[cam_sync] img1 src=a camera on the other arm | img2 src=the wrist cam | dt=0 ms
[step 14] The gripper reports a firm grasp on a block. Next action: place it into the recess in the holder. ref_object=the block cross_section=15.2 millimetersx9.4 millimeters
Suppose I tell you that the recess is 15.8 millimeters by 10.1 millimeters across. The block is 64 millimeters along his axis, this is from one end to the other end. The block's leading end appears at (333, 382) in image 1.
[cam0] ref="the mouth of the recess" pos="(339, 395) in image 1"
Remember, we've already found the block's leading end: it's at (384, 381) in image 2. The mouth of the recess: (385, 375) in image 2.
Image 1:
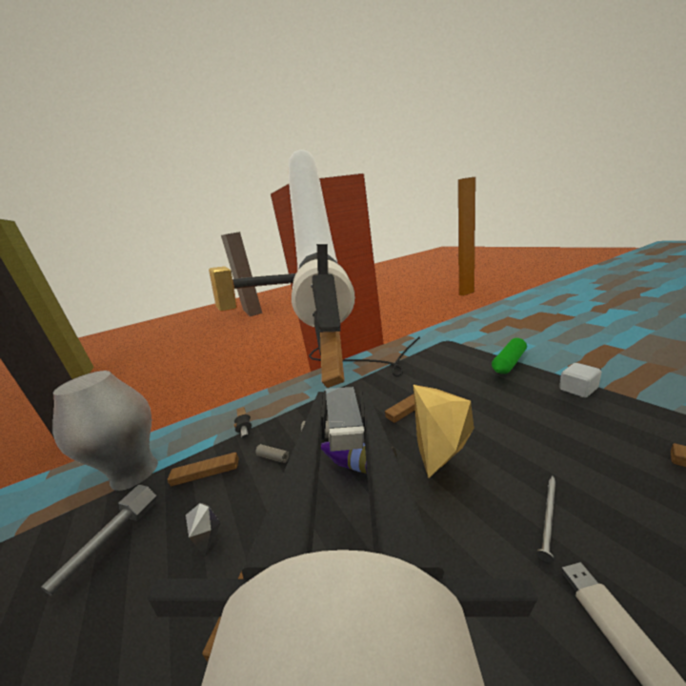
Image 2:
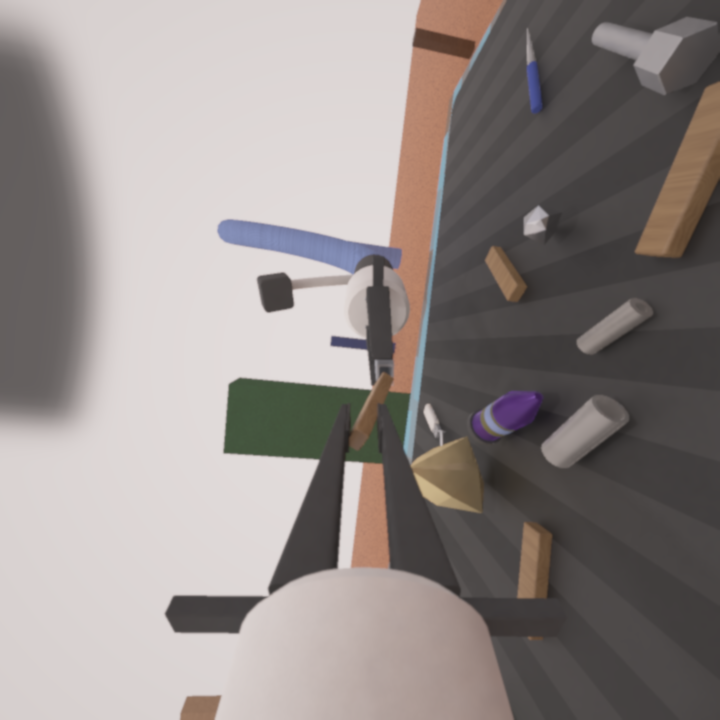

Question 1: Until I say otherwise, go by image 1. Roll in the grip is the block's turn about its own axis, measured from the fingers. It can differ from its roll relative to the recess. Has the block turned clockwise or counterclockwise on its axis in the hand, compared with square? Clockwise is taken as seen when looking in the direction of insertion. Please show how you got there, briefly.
Across its tip, its midline runs from (324, 385) to (341, 379)
Square in the fingers, that would run from (323, 382) to (342, 381)
So it's rolled about 27° clockwise
Final answer: Clockwise

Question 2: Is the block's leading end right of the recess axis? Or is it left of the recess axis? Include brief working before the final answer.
Tip at (333, 382), recess at (339, 395)
Gap along the axis ≈ 14.8 mm
Pushed straight in, it lands at (335, 394)
Its miss has a component of 4.2 px left
Scale that way ≈ 1.46 px/mm
Offset = 4.2 / 1.46 = 2.9 mm
Final answer: Left

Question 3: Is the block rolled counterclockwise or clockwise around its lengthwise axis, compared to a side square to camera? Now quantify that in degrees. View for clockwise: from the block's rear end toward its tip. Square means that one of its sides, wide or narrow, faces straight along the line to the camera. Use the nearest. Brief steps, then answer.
Across its tip, its midline runs from (324, 385) to (341, 379)
Square to the camera, that would run from (323, 383) to (342, 381)
So it's rolled about 24° clockwise
Final answer: Clockwise, 24°

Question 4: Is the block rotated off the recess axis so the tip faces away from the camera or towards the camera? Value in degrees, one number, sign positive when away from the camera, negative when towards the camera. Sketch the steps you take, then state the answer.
Tip at (333, 382)
50 mm back along its center line: (330, 336)
If it were straight, that would be at (328, 351)
The difference has a component of 15.3 px towards the camera
At about 1.04 px/mm, that's 15.3 / 1.04 = 14.7 mm
Its rear end leans asin(14.7 / 50) = 17° that way, so its tip points away from the camera
Final answer: 17

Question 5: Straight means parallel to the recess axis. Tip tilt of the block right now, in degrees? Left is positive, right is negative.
+4°

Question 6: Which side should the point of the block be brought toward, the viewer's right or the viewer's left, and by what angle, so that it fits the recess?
The viewer's right, 4°

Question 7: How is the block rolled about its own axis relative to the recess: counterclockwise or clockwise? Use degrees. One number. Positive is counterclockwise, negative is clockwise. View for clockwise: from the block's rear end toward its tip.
-27

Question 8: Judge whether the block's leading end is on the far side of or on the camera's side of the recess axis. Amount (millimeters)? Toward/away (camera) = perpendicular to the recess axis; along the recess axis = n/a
Camera's side, 2.0 mm

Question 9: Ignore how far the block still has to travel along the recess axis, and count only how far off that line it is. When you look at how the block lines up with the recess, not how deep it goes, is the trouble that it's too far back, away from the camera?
No
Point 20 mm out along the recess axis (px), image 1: (336, 380)
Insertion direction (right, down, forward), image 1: [0.11, 0.43, -0.89]
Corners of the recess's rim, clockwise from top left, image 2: (379, 366), (392, 366), (391, 384), (378, 384)
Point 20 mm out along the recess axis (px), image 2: (386, 389)
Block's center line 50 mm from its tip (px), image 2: (364, 424)
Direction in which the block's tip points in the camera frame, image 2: [0.31, -0.46, 0.83]
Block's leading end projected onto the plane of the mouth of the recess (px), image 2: (383, 371)
